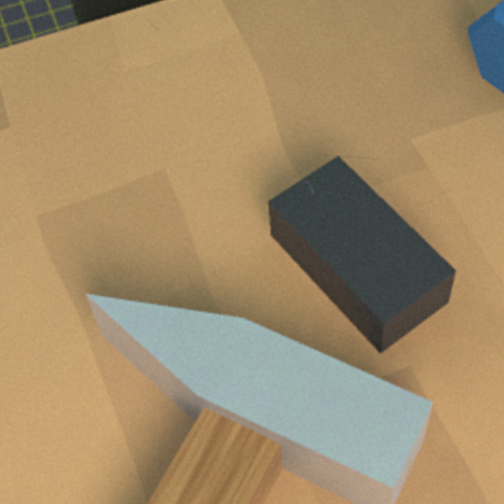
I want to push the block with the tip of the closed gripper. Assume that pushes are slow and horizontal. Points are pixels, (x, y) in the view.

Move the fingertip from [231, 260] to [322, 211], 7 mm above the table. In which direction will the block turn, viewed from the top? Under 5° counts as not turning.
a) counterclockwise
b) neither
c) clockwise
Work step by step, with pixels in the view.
In the view, it goes mostly right.
The center of mass is at [358, 252]. Projected to the push's height, it's at [358, 258].
The push's line passes above the center of mass.
Pushing right, above the center of mass, turns it clockwise.
Answer: c
